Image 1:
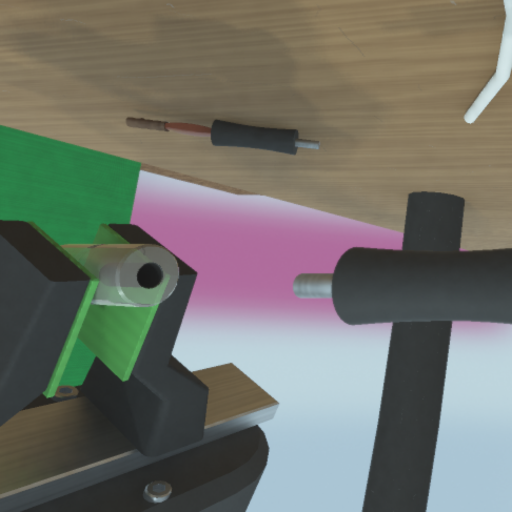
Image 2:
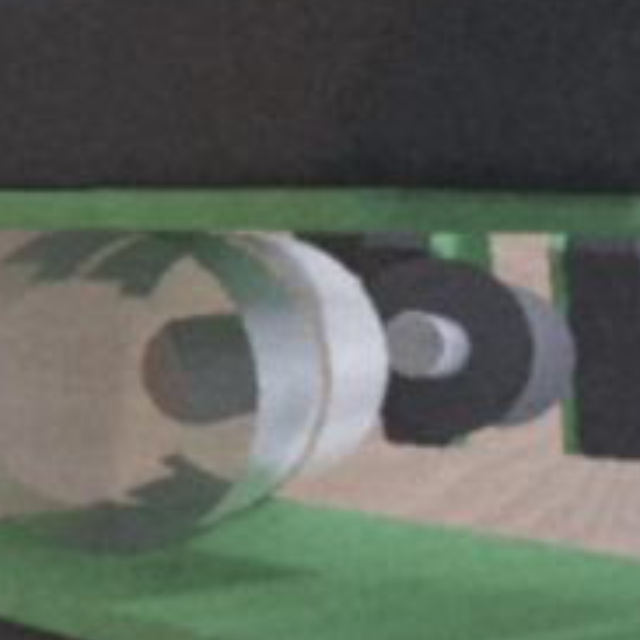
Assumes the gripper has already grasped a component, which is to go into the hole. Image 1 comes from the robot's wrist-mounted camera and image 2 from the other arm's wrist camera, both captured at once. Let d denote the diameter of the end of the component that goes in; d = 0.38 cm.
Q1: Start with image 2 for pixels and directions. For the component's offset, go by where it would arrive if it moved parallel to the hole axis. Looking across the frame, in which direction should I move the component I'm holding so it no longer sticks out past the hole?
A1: To the left.
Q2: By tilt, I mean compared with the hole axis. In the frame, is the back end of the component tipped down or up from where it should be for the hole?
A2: down
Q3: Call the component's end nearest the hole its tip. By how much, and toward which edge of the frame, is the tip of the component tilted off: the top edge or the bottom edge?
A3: 3° toward the top edge
